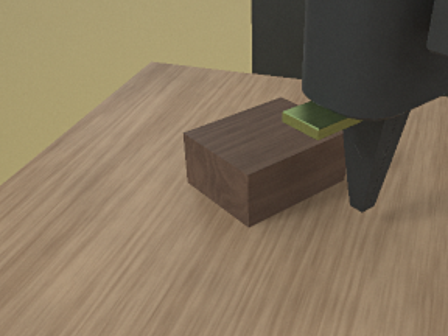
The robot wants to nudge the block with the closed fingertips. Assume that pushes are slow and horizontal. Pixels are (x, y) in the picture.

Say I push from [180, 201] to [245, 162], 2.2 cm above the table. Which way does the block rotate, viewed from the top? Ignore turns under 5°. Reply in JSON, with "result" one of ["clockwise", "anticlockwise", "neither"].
{"result": "neither"}
